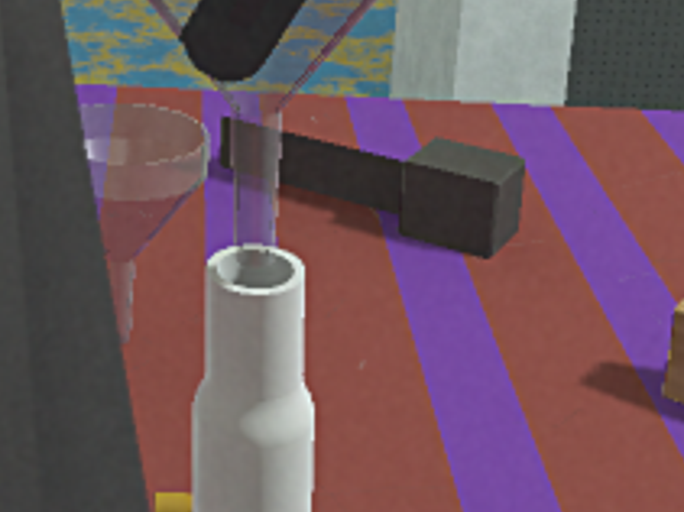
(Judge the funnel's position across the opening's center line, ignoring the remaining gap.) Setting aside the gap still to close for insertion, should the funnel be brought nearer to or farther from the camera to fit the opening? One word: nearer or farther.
farther
